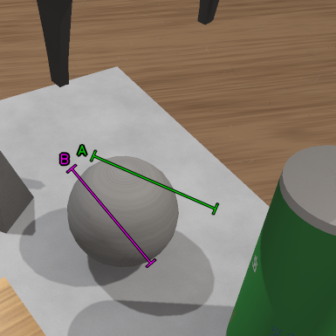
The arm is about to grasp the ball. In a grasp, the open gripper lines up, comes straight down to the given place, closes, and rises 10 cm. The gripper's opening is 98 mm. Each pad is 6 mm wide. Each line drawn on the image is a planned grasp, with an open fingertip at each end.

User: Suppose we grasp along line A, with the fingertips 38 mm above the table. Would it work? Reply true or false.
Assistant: false
